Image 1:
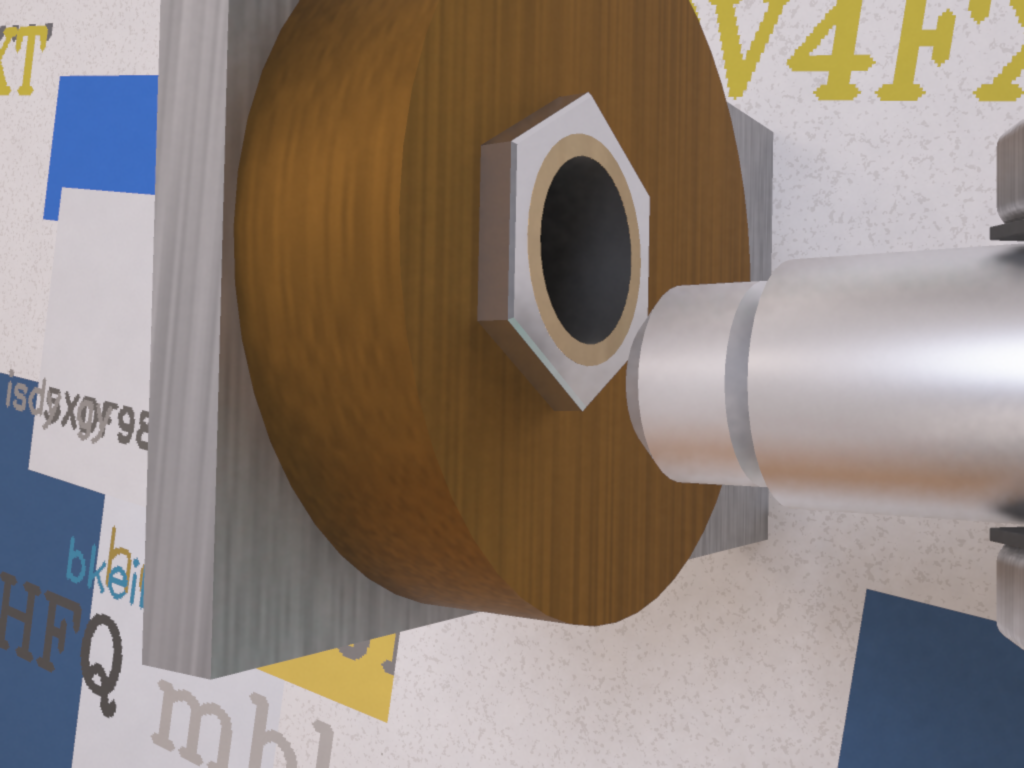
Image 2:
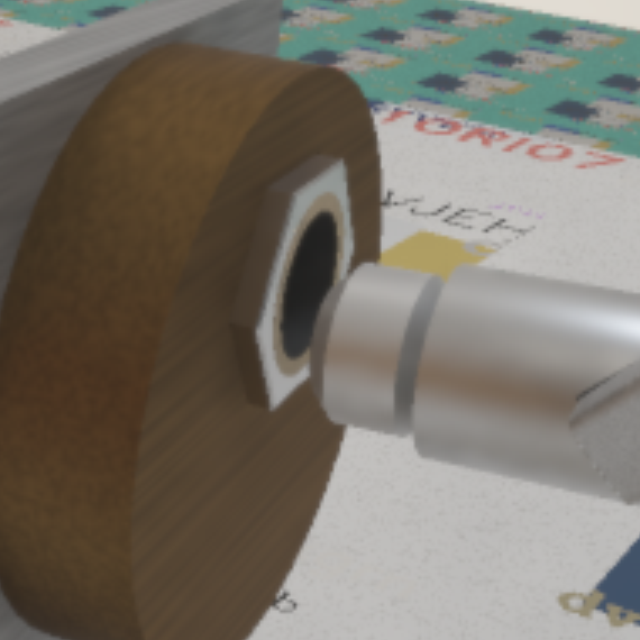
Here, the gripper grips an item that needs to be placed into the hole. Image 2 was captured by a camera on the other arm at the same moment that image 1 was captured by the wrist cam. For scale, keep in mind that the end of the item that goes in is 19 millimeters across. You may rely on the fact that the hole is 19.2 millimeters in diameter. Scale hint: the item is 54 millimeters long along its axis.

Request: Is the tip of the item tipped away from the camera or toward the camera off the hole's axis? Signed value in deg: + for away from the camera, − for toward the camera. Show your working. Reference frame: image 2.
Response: Tip at [329, 338]
20 mm back along its center line: [496, 371]
If it were straight, that would be at [495, 378]
The difference has a component of 0.5 px toward the camera
At about 1.7 px/mm, that's 0.5 / 1.7 = 0.3 mm
Its back end leans asin(0.3 / 20) = 1° that way, so its tip points away from the camera
Final answer: 1
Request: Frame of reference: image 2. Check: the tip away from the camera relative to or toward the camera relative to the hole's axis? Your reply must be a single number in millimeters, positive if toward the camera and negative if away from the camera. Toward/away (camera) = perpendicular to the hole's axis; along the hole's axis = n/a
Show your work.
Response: Image 2: tip at [329, 338], hole at [309, 285]
Image 1: tip at [659, 384], hole at [588, 250]
Let g be the gap along the axis, d the offset away from image 2's camera, and s the offset downward in image 2
s ≈ 5.7 mm
In image 2 it looks 3.7 mm out along the axis: 0.95 g + 0.31 d = 3.7
In image 1 it looks 13.4 mm across the axis (down is positive): -0.84 d + 0.55 s = 13.4
Solving: g = 7.9 mm, d = -12.2 mm
Final answer: 12.2
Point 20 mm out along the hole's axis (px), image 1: [779, 236]
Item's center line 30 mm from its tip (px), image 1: [986, 384]
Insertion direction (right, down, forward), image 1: [-0.84, 0.00, 0.55]
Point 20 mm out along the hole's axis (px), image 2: [462, 320]
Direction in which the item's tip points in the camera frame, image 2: [-0.89, -0.23, 0.39]
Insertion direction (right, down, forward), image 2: [-0.89, -0.26, 0.37]
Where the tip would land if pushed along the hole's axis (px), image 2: [267, 324]
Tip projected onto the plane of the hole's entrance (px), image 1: [588, 383]
